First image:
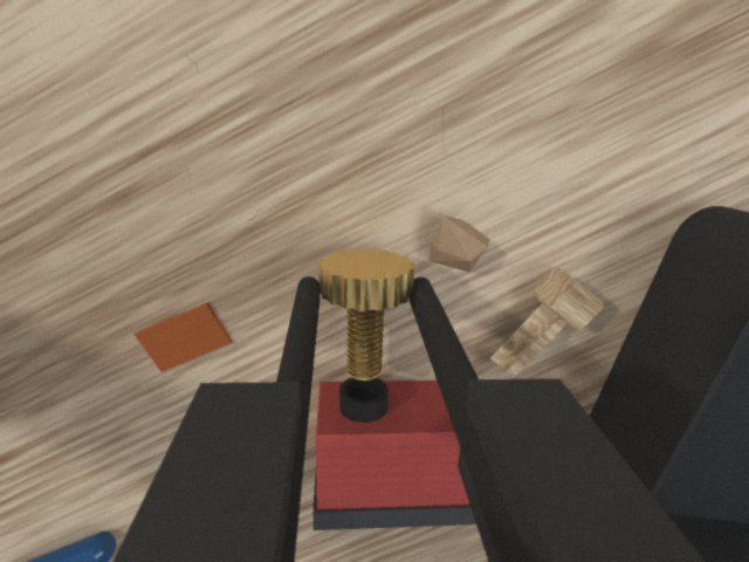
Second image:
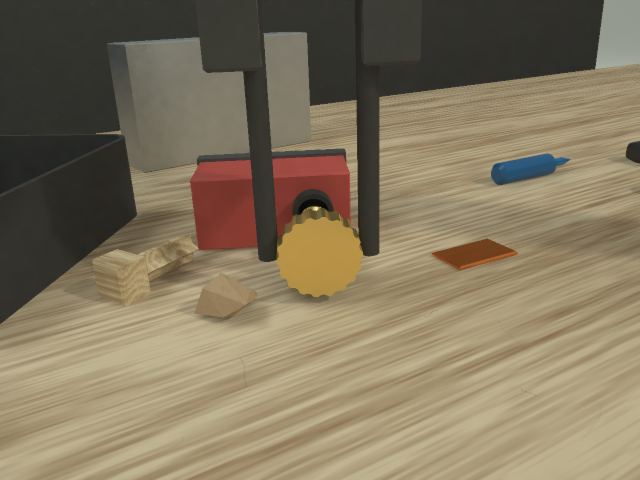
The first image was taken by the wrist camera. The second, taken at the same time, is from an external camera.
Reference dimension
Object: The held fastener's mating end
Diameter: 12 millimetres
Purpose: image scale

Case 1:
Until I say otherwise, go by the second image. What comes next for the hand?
It's lined up and straight, so guide it straight in.
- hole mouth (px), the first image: (364, 389)
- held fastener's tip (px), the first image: (364, 371)
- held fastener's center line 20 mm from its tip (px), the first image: (365, 317)
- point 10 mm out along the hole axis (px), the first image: (364, 363)
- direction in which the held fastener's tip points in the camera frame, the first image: [-0.03, 0.93, 0.37]
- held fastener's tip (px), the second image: (314, 219)
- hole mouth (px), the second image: (313, 214)
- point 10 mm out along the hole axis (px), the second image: (314, 222)
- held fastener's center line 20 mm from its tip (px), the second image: (317, 238)
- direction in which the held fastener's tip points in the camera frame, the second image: [-0.06, -0.36, 0.93]
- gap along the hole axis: 7.2 mm
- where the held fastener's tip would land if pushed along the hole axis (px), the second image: (313, 213)
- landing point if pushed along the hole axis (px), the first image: (363, 389)
